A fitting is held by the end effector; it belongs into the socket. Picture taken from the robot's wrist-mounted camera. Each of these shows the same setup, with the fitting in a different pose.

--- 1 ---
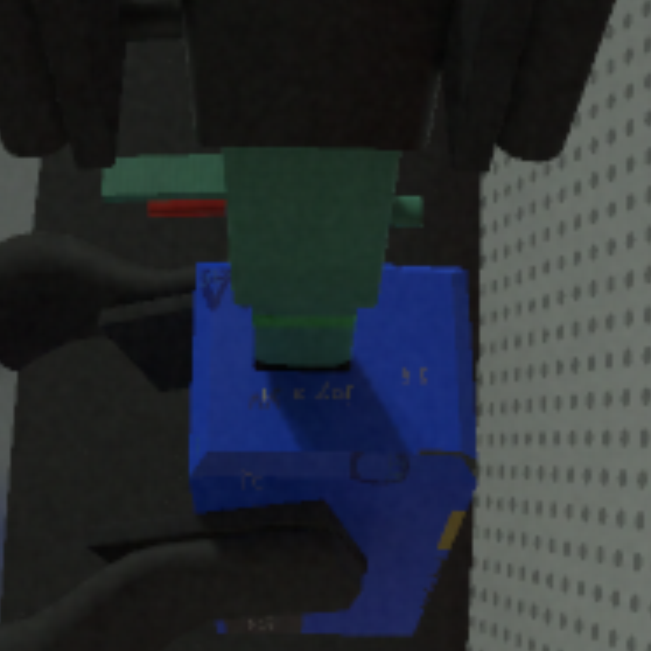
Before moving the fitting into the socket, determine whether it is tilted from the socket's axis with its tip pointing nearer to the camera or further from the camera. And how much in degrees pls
0 degrees
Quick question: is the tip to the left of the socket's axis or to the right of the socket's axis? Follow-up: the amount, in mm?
0.0 mm
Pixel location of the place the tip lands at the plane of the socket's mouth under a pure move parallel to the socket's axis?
(302, 348)

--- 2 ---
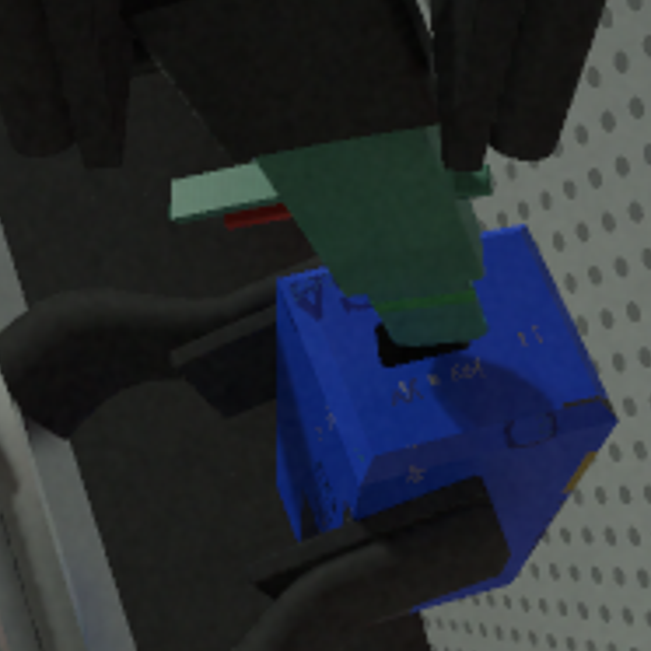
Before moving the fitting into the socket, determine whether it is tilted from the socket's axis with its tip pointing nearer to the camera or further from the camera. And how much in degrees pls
further, 7 degrees
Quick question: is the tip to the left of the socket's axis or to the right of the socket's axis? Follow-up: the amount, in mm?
right, 2.0 mm
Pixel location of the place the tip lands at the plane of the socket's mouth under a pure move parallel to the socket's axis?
(439, 340)

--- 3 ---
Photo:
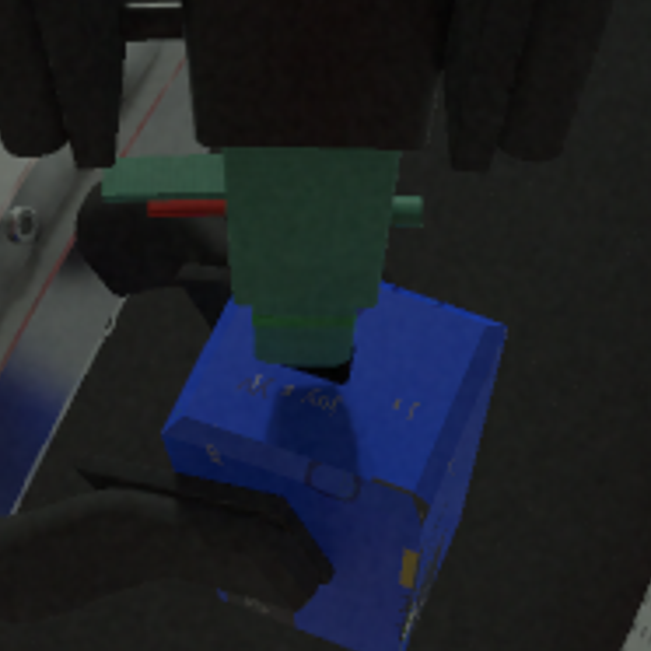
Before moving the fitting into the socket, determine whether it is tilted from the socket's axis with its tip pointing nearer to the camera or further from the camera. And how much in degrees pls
0 degrees
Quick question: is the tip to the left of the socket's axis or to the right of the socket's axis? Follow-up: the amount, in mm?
left, 0.8 mm
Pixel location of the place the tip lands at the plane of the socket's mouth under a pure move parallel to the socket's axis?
(303, 361)

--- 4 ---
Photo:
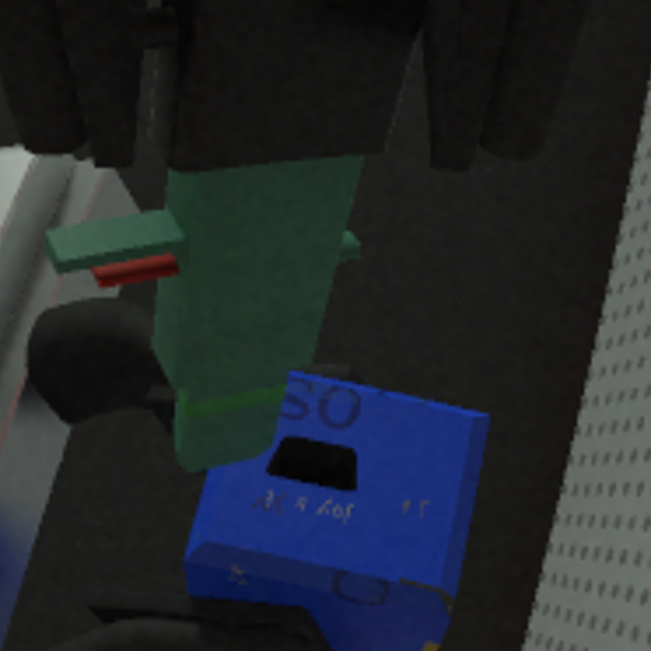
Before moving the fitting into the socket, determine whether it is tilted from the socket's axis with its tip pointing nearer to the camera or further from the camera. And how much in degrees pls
nearer, 13 degrees
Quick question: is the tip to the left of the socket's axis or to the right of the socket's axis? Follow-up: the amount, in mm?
left, 9.4 mm
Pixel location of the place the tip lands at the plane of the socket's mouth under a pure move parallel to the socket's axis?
(220, 503)

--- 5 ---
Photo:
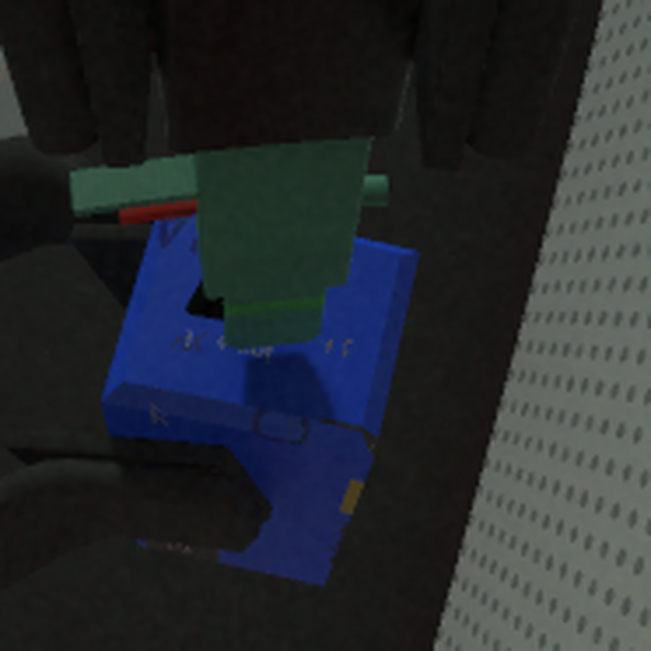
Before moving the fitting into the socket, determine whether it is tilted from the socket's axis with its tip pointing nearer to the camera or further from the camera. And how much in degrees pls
nearer, 2 degrees
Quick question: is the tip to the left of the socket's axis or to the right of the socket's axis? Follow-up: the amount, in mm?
right, 3.4 mm
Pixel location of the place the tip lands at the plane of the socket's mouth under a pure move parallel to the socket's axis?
(268, 338)

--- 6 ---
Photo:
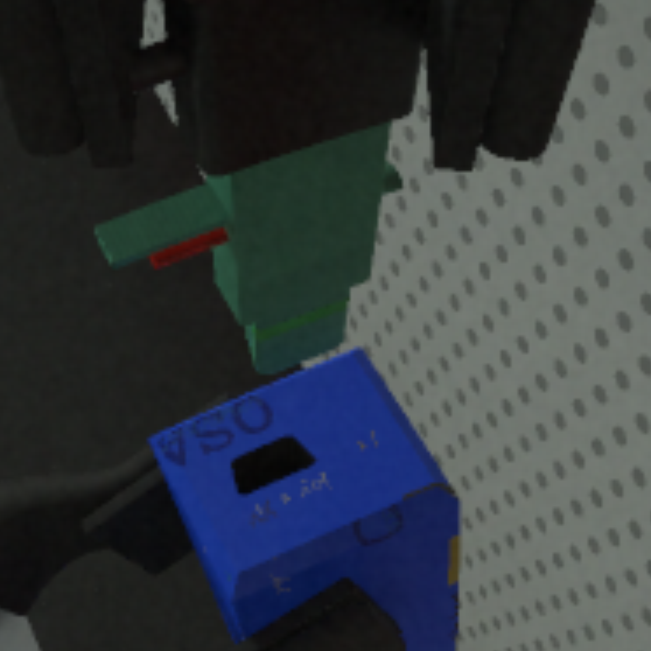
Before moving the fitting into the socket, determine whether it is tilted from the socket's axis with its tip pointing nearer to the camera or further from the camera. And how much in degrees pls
further, 10 degrees
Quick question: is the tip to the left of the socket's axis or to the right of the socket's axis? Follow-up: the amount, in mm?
right, 4.8 mm
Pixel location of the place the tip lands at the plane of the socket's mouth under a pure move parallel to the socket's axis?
(313, 454)

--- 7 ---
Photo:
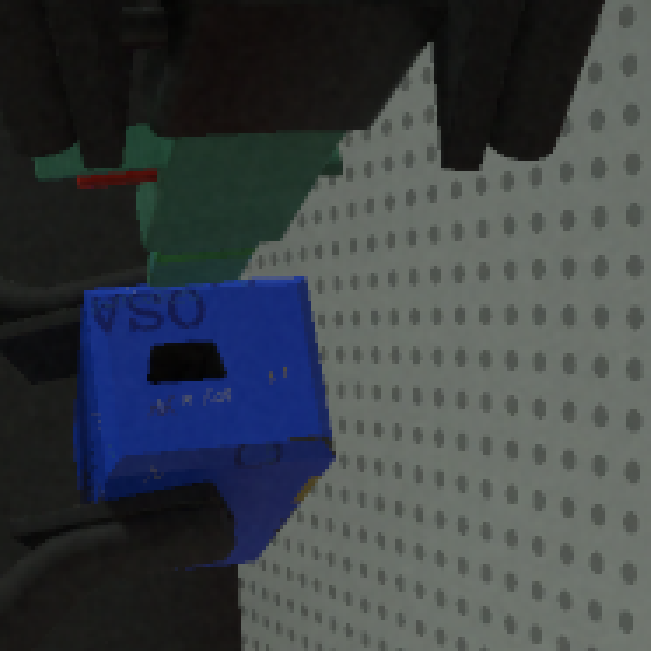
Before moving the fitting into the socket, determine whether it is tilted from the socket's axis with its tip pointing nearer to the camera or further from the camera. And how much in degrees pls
further, 5 degrees
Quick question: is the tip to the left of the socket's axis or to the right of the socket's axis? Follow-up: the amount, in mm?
left, 2.4 mm
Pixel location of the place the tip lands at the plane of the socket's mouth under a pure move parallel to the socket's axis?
(164, 362)

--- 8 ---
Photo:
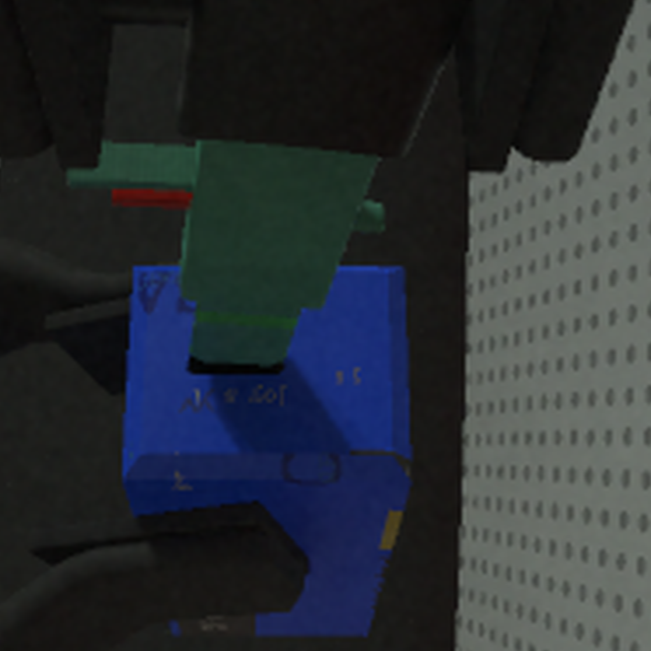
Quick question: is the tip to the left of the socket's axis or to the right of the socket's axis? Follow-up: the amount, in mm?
0.0 mm
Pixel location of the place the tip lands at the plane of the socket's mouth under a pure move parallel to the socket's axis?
(235, 350)
